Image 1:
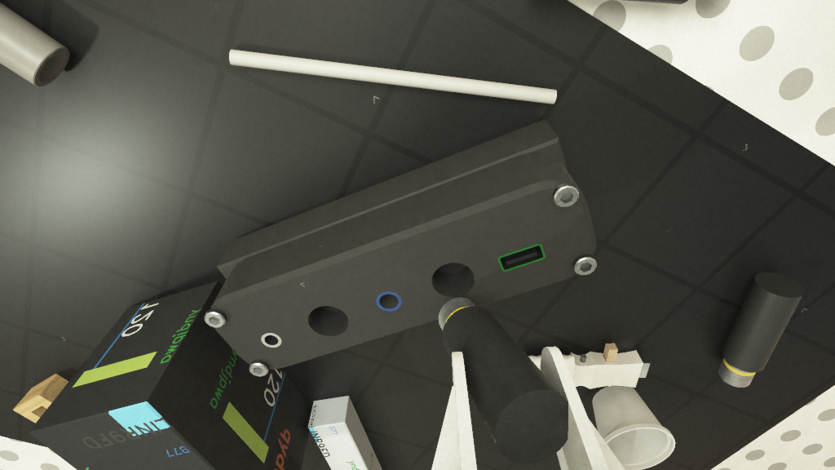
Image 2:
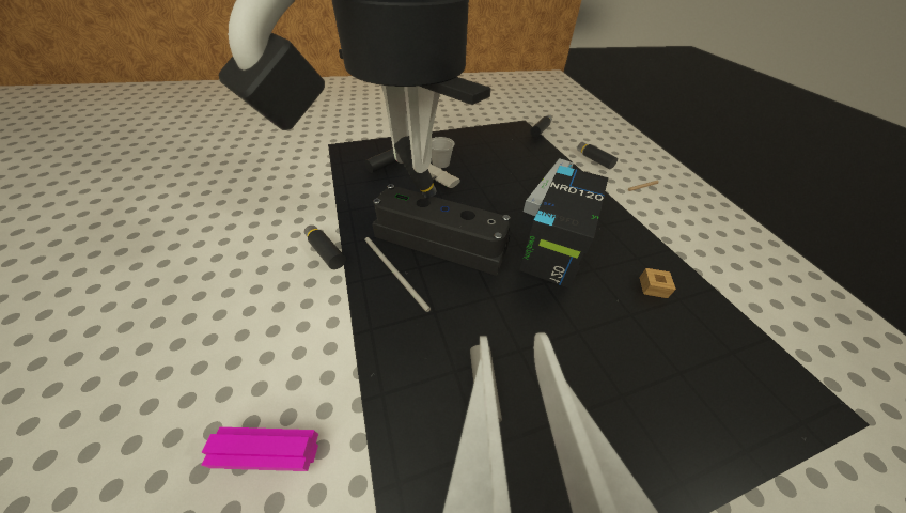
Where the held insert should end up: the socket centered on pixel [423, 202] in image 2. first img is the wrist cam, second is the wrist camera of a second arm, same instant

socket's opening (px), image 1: (453, 280)
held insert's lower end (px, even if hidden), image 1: (457, 316)
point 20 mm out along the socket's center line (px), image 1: (458, 325)
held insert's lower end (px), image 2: (430, 193)
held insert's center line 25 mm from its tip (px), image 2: (419, 172)
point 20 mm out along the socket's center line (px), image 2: (422, 184)
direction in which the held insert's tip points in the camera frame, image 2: [0.33, 0.58, 0.75]
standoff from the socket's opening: 4.8 mm
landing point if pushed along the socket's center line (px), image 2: (430, 197)
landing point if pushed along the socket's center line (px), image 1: (456, 305)
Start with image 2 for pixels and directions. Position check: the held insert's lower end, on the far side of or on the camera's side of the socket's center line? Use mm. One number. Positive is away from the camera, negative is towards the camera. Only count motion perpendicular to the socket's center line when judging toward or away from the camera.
+8.0
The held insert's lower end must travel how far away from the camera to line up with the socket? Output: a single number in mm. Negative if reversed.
-8.0
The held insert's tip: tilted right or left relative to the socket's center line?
right
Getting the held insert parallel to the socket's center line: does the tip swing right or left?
left
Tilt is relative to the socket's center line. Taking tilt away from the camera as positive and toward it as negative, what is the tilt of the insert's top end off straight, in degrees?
-4°
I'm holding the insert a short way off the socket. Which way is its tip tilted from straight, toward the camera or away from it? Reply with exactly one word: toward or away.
away
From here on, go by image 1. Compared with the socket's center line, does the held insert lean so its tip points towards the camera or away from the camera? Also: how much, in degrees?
17 deg away
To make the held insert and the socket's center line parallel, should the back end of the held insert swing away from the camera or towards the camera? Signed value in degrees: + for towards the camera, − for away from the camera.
-17
